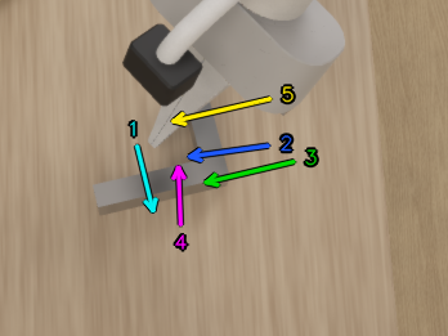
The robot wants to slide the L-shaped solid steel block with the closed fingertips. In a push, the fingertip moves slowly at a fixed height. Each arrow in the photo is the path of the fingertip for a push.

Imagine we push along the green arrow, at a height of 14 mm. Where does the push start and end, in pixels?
From [293, 161] to [206, 182]

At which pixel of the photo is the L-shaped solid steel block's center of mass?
[177, 158]

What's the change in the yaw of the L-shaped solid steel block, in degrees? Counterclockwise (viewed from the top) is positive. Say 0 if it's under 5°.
-13
